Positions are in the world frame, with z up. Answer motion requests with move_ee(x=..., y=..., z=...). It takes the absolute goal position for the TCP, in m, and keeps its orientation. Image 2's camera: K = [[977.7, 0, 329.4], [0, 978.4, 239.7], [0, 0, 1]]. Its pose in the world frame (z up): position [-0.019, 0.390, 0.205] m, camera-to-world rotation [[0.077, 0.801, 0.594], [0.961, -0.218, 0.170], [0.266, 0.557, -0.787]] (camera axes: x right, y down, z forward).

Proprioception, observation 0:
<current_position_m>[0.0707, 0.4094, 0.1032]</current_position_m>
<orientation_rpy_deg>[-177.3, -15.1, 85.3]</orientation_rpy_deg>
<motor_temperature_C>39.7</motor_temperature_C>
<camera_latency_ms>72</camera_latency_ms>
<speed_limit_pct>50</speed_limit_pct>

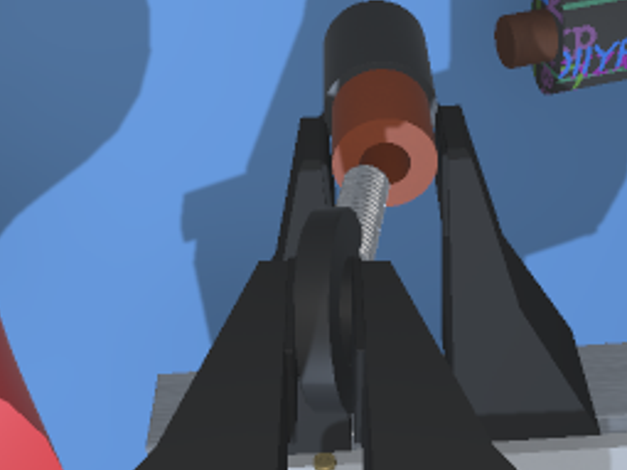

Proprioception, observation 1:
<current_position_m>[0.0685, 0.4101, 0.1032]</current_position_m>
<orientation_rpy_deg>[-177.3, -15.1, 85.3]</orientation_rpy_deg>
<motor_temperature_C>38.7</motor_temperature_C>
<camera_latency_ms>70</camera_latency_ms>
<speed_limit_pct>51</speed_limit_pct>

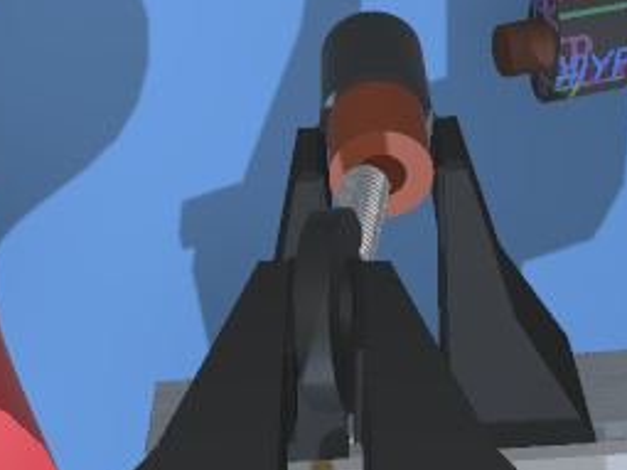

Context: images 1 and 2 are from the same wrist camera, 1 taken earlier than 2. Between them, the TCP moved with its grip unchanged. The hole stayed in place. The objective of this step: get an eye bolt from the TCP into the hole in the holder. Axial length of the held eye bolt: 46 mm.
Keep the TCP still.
move_ee(x=0.0685, y=0.4101, z=0.1032)
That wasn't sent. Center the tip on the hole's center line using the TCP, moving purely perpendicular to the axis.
move_ee(x=0.0686, y=0.4126, z=0.1039)
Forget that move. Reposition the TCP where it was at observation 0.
move_ee(x=0.0707, y=0.4094, z=0.1032)
